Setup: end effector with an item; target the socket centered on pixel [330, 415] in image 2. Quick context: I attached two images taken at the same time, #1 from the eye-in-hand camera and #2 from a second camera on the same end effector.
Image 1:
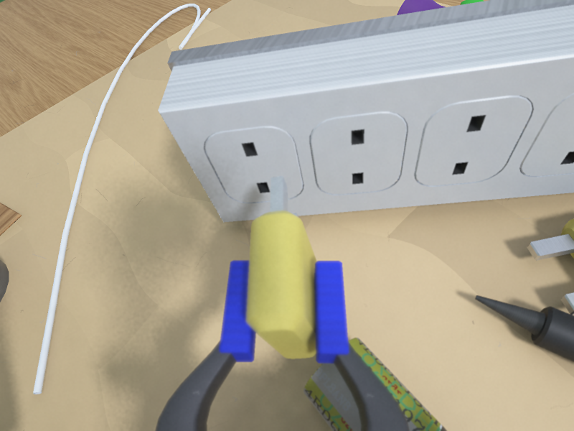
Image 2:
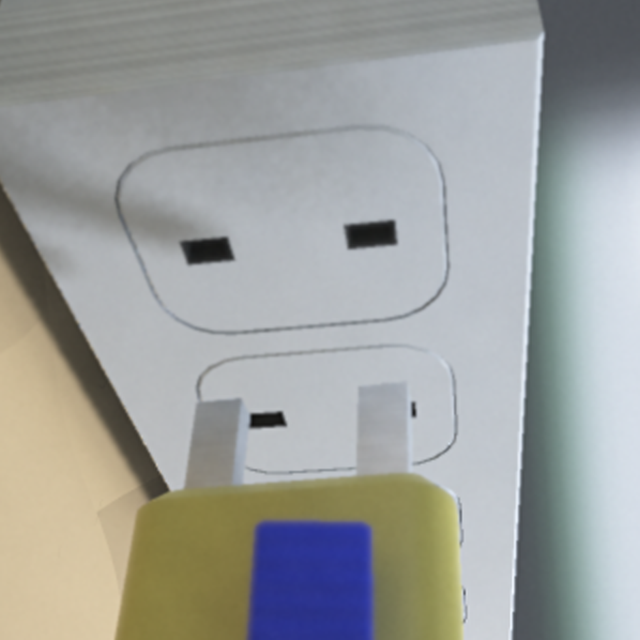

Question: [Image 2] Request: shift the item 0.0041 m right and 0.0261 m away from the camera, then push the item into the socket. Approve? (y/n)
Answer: No. Turn the item 3.5 degrees clockwise, as seen from its tail end. Then make that move, and guide it straight in.

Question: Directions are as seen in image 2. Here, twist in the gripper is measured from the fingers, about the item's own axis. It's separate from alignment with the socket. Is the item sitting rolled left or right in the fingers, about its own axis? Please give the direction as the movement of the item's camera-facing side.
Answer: left
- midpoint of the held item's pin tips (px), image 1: (286, 200)
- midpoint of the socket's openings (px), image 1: (357, 159)
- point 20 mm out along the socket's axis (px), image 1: (363, 202)
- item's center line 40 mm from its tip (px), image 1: (288, 312)
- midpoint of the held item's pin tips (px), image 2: (302, 398)
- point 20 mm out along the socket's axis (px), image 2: (327, 519)
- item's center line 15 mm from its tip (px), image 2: (296, 496)
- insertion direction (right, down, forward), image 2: [0.02, -0.82, 0.56]
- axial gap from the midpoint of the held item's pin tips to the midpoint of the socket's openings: 0.0167 m
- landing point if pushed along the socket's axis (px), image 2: (307, 306)
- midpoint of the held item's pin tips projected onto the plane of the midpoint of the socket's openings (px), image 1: (287, 165)

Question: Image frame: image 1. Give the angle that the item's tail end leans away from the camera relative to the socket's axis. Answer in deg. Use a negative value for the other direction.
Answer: 1.1
